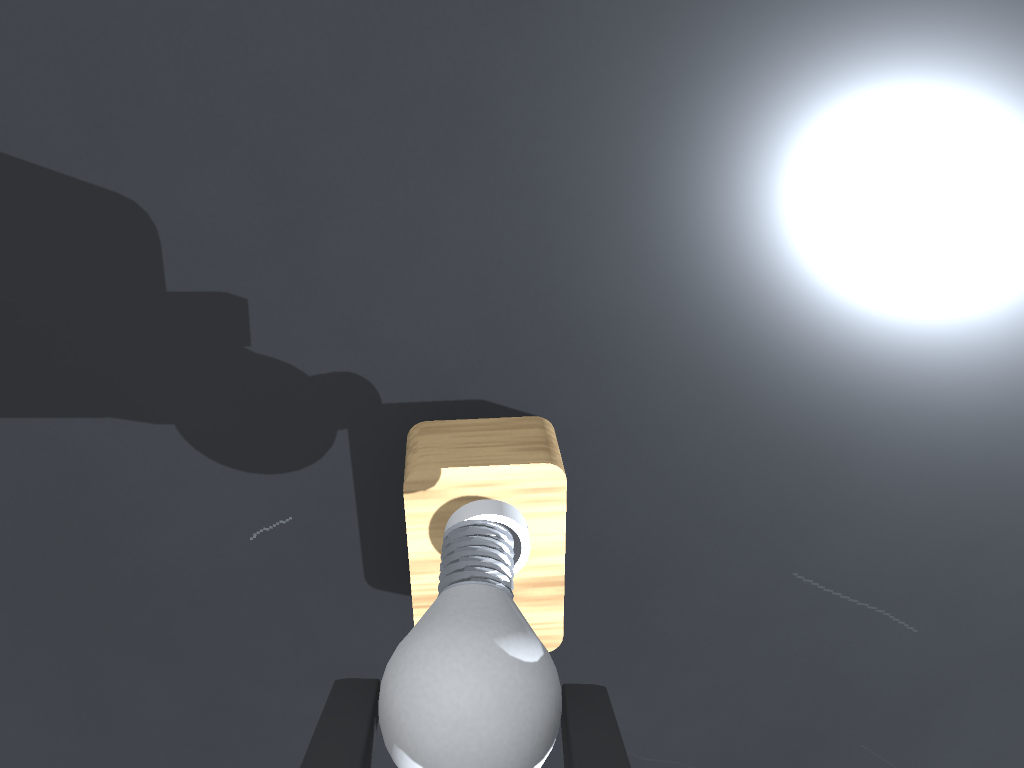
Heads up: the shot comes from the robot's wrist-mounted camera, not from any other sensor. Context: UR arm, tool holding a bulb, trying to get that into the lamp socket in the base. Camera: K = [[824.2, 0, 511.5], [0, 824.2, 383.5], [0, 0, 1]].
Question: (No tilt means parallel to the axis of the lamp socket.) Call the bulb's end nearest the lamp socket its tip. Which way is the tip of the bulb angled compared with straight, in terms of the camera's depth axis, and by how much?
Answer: Toward the camera, 19°

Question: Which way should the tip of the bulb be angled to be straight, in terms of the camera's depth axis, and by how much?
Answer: Away from the camera, 19°

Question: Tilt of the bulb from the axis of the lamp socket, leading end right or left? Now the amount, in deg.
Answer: right, 6°

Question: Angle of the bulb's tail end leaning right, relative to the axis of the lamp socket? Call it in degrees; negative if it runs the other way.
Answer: -6

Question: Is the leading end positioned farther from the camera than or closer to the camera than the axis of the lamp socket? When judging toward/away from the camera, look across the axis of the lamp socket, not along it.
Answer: closer

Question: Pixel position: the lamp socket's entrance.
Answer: (487, 549)

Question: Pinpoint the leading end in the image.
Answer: (478, 538)

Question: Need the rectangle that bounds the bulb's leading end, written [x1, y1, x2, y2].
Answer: [443, 518, 513, 557]

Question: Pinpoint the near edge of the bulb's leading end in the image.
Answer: (475, 518)

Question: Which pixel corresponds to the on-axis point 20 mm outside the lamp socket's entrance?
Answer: (493, 625)

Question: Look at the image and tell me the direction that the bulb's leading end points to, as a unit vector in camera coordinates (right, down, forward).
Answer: [0.01, -0.72, 0.70]

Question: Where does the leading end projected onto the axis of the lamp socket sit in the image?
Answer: (491, 596)

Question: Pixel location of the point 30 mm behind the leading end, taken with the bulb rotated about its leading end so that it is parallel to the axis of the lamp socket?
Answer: (487, 677)

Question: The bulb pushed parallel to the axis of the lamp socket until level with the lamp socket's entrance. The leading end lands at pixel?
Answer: (475, 494)
